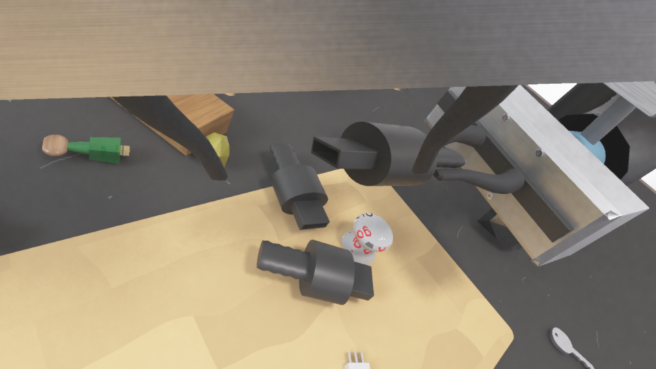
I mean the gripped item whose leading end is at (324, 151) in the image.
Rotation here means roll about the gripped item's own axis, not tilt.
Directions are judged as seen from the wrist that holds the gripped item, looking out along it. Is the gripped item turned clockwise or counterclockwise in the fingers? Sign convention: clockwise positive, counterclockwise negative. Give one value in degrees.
30.4

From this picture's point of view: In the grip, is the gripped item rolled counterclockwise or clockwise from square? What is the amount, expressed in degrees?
Counterclockwise, 30.4°

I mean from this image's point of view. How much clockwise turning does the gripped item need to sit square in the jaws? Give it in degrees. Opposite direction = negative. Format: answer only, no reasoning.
30.4
